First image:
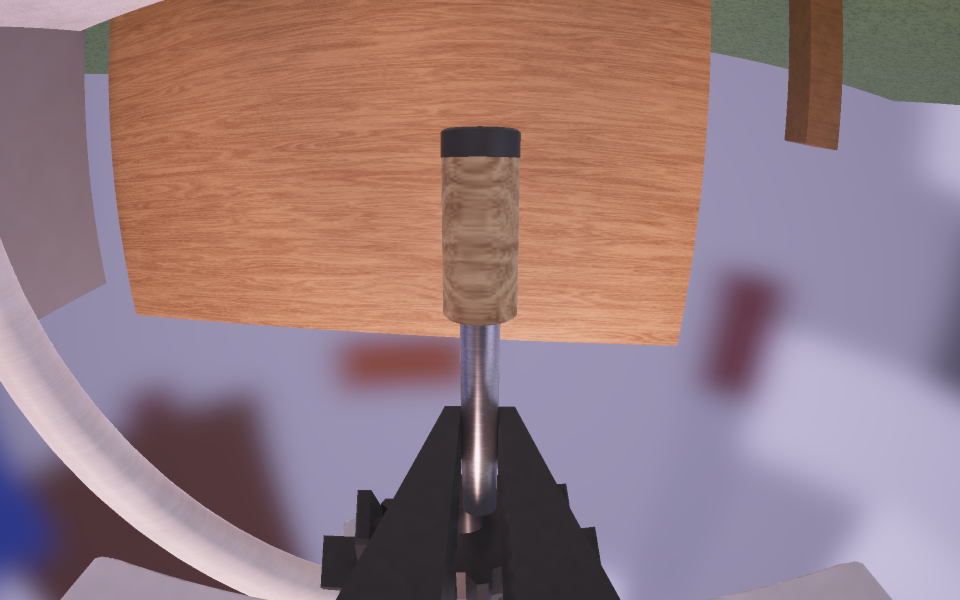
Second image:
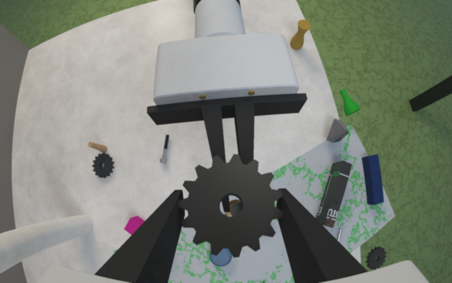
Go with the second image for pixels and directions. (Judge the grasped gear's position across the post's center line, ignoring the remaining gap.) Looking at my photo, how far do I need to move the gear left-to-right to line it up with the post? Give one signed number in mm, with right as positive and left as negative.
+4.6 mm

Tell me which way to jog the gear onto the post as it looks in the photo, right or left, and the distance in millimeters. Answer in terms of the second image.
Right, 4.6 millimeters

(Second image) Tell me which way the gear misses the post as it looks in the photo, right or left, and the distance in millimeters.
Left, 4.6 millimeters

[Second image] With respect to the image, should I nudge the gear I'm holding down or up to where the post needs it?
down

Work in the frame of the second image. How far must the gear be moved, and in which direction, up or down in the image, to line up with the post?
2.6 mm down

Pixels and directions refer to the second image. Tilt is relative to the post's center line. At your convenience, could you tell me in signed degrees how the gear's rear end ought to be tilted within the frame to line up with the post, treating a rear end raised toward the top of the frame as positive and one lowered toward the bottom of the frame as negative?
-3.6°

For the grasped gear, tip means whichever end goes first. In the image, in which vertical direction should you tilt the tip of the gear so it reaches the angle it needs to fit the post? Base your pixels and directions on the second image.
Up

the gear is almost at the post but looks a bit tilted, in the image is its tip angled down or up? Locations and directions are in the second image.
its tip is angled down.
